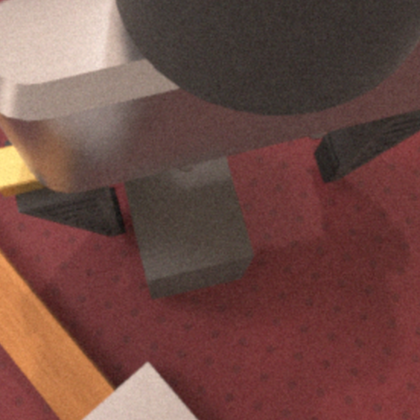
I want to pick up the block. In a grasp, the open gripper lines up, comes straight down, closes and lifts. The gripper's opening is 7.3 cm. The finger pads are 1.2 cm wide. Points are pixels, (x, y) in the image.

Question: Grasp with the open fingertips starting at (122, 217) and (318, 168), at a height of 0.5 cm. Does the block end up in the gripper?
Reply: Yes.
